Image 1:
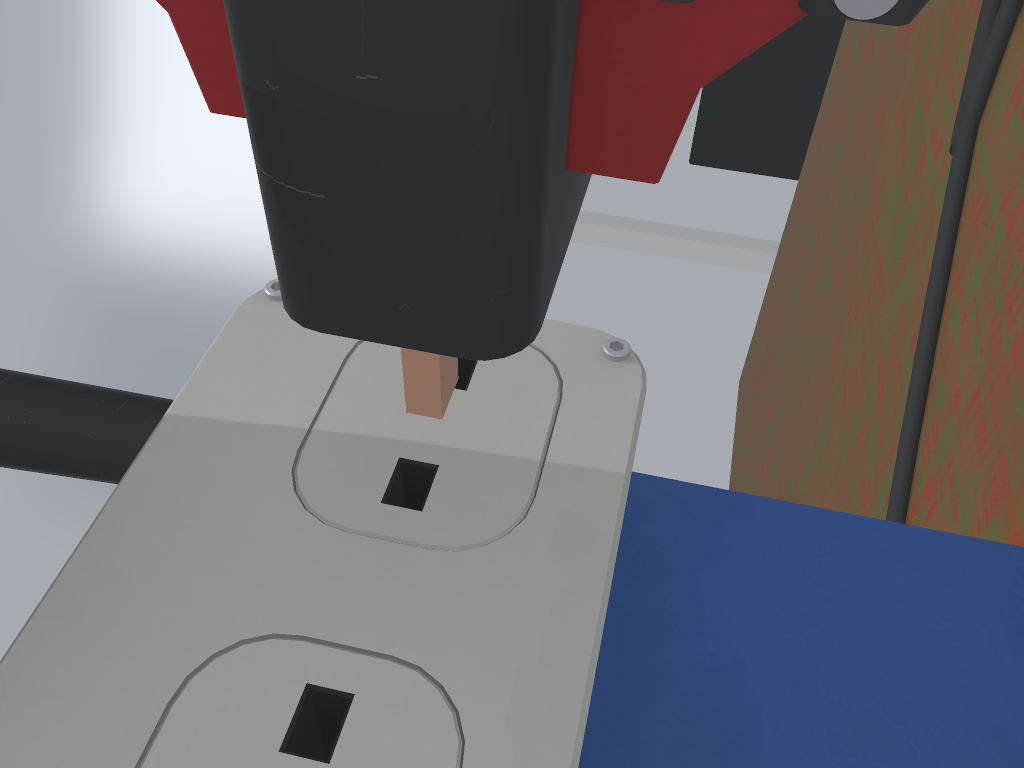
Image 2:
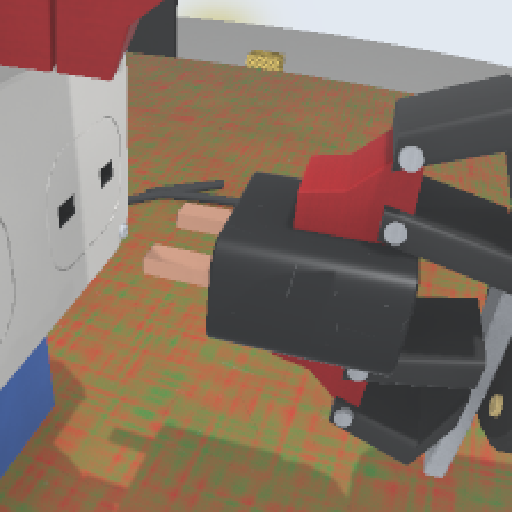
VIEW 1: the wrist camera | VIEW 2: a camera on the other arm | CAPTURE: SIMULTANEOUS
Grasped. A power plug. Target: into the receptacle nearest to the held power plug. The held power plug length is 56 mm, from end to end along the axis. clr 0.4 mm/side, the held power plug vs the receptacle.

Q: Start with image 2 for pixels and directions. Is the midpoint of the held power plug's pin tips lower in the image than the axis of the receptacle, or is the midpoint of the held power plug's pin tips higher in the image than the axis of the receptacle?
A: Lower
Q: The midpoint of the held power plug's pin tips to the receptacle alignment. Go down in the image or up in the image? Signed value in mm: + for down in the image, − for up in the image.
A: -7
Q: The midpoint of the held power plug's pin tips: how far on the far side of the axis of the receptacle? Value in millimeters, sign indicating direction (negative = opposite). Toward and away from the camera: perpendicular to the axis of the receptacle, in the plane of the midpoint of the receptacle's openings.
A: -1
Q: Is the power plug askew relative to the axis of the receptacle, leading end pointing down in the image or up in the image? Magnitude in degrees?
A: 0°
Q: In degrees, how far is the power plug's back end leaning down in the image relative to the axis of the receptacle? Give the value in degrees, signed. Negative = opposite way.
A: 0
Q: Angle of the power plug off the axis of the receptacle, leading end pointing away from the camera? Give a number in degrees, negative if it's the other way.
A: 0
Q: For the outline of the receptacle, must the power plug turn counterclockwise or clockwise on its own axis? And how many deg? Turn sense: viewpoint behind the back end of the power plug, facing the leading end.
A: 1° counterclockwise
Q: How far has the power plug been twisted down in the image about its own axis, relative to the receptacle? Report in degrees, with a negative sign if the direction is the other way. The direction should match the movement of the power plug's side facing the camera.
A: -1
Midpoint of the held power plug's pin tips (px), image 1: (460, 333)
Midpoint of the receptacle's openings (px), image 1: (434, 422)
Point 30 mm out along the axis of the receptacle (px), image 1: (426, 248)
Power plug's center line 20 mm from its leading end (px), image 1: (456, 188)
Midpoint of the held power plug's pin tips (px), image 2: (164, 234)
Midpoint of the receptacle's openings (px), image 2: (87, 191)
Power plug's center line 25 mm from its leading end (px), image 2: (269, 255)
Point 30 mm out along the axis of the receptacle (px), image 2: (204, 213)
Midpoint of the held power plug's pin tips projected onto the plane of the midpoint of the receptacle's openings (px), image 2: (80, 217)
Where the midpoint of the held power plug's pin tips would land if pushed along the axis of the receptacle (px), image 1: (461, 454)
